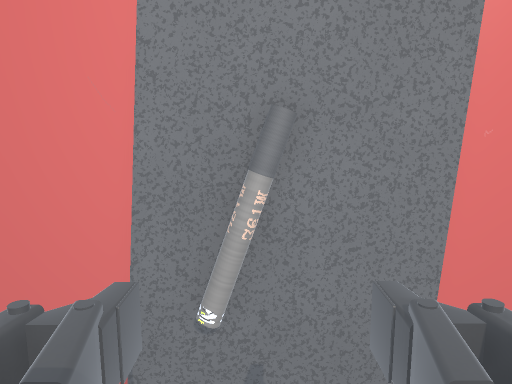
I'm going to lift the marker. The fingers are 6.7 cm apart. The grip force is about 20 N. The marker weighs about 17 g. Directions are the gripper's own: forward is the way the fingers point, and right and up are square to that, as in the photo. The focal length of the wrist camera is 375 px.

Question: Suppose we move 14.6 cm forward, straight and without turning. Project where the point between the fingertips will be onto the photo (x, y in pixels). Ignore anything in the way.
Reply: (255, 211)

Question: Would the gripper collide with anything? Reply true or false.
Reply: true
